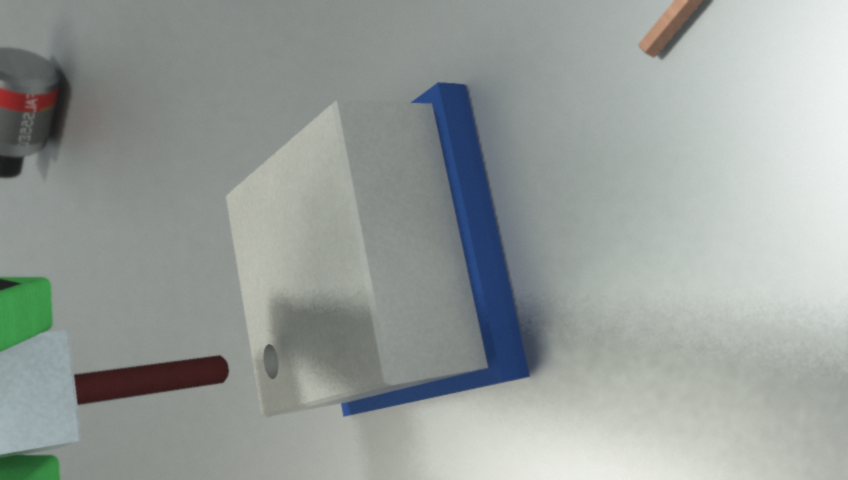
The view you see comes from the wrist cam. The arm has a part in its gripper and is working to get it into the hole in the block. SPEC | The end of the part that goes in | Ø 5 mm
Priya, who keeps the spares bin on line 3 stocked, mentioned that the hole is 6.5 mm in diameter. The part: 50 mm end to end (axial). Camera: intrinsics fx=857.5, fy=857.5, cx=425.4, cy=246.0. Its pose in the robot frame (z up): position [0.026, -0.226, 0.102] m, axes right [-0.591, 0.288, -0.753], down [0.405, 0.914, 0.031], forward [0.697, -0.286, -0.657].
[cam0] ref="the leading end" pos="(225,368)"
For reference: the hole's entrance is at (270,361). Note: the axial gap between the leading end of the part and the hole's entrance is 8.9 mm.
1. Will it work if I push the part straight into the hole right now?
Yes. It's lined up and straight, so push it straight in.
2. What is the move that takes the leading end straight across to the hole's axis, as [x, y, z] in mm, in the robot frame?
[0.1, -0.1, 0.0]
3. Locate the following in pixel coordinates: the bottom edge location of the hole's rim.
(273,378)
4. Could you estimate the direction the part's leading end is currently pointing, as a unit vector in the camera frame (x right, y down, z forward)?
[0.82, -0.05, 0.57]
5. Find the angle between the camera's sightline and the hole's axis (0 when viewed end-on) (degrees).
66
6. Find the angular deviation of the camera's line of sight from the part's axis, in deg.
69
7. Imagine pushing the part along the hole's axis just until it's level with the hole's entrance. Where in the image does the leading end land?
(271,361)
